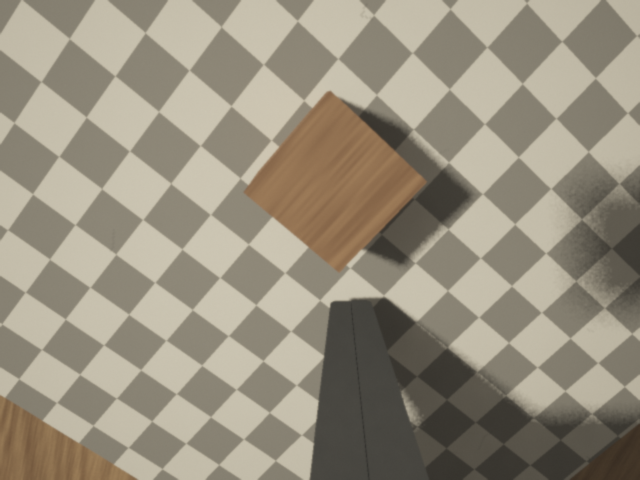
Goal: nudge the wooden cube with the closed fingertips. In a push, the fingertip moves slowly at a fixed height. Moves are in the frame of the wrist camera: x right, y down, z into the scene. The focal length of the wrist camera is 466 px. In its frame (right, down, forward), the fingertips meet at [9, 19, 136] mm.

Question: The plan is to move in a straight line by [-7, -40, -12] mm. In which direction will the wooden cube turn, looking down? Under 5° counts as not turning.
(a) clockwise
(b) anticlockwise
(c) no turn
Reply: a
